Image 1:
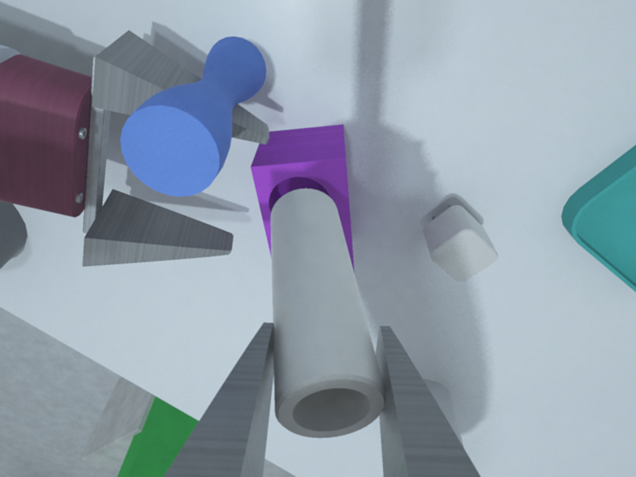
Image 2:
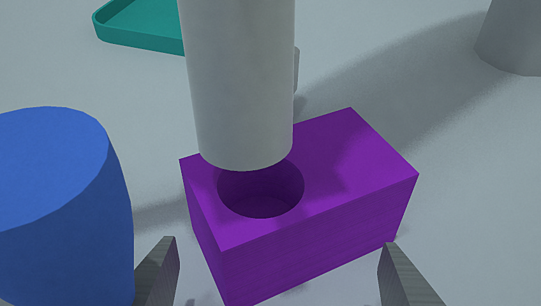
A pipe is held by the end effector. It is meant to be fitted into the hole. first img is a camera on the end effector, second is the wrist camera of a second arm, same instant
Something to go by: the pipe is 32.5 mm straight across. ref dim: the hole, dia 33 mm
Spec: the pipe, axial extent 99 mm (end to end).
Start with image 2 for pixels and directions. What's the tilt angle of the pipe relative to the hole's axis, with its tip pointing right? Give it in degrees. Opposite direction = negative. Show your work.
Tip at (245, 142)
30 mm back along its center line: (240, 60)
If it were straight, that would be at (242, 66)
The difference has a component of 2.2 px left
At about 3.35 px/mm, that's 2.2 / 3.35 = 0.7 mm
Its rear end leans asin(0.7 / 30) = 1° that way, so its tip points right
=> 1
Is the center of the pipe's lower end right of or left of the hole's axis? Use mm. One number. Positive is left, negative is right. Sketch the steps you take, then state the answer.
Tip at (245, 142), hole at (260, 183)
Gap along the axis ≈ 19.1 mm
Pushed straight in, it lands at (246, 179)
Its miss has a component of 13.8 px left
Scale that way ≈ 2.66 px/mm
Offset = 13.8 / 2.66 = 5.2 mm
=> 5.2
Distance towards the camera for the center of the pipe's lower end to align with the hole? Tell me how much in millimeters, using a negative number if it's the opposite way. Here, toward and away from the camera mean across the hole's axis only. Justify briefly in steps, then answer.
Image 2: tip at (245, 142), hole at (260, 183)
Image 1: tip at (304, 218), hole at (299, 205)
Let g be the gap along the axis, d the offset away from image 2's camera, and s the offset to the right in image 2
s ≈ -5.2 mm
In image 2 it looks 14.3 mm out along the axis: 0.67 g + 0.74 d + 0.02 s = 14.3
In image 1 it looks 3.0 mm across the axis (right is positive): 0.99 d - 0.16 s = 3.0
Solving: g = 19.1 mm, d = 2.2 mm
=> 2.2
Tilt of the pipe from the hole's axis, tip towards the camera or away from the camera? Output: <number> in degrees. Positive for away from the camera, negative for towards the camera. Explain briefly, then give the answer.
If it were straight, the pipe would be seen about 48° from end-on
It's seen about 56° from end-on
Its rear end leans 56 - 48 = 8° away from the camera, so its tip points towards the camera
=> -8
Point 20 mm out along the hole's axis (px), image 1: (297, 226)
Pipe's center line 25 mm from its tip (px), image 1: (309, 250)
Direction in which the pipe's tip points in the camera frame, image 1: [-0.10, -0.60, 0.79]
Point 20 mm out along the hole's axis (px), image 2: (260, 143)
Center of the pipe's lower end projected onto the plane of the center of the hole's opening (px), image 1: (306, 197)
